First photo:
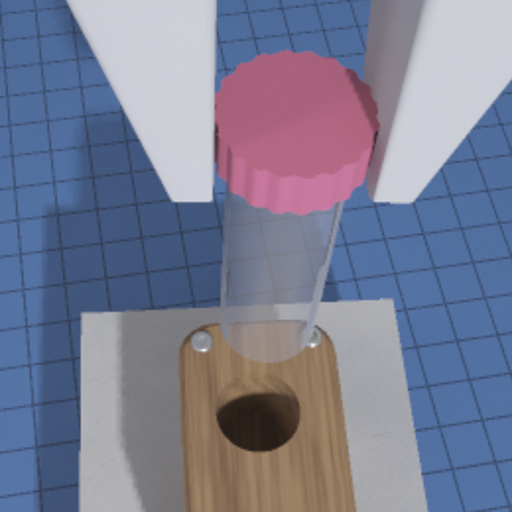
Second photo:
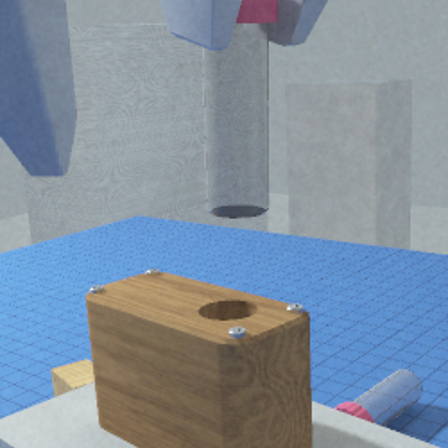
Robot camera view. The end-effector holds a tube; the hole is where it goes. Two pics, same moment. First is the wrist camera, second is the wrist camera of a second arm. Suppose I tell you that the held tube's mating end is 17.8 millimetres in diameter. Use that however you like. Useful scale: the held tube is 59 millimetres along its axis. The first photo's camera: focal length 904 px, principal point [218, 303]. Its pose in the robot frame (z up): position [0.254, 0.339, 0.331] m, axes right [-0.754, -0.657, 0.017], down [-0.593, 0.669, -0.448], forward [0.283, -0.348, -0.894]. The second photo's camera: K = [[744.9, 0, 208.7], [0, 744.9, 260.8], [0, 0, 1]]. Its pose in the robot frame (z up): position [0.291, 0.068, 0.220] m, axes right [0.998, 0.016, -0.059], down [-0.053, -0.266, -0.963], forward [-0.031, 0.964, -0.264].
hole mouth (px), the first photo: [258, 411]
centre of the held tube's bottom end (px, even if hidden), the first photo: [266, 322]
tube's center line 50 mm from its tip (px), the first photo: [290, 154]
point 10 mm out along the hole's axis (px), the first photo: [260, 395]
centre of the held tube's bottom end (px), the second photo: [238, 211]
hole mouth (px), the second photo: [228, 309]
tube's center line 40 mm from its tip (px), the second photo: [235, 66]
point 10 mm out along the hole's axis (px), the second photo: [226, 278]
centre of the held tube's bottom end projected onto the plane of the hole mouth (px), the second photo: [243, 314]
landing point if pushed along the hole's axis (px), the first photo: [257, 383]
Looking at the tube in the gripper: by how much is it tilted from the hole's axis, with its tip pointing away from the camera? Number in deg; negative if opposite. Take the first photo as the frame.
-3
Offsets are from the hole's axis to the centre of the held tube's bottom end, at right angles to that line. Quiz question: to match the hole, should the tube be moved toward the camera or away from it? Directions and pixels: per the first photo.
Toward it
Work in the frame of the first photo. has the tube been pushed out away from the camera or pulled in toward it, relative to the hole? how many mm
pushed out away from the camera, 6 mm
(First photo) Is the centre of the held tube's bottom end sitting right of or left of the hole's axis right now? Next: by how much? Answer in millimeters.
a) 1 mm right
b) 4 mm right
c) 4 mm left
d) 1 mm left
d
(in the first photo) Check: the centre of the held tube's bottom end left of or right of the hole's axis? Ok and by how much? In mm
left, 1 mm
